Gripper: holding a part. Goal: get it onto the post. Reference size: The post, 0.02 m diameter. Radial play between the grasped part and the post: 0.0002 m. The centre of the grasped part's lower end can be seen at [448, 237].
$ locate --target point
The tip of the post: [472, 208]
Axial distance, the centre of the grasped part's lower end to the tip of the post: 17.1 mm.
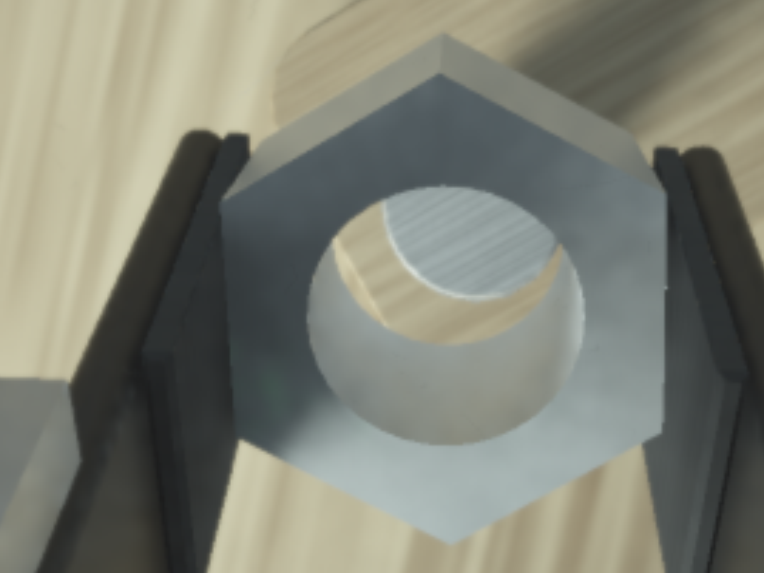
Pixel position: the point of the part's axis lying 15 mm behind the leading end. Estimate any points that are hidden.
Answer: [445, 307]
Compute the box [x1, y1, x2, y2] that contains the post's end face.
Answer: [387, 122, 559, 294]
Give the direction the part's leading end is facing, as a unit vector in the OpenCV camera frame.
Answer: [0.01, -0.19, 0.98]
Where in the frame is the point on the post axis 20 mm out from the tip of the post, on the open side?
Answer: [443, 245]
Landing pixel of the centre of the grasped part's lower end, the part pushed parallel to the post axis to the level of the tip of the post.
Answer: [472, 207]
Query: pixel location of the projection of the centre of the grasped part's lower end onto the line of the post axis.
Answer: [448, 239]
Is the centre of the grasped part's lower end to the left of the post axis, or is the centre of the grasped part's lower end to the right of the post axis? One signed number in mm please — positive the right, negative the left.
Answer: 0
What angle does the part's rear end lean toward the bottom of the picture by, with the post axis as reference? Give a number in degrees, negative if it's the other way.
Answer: 9.7
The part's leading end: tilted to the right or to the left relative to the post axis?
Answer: left
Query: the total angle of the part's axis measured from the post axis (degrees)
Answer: 12.4 degrees
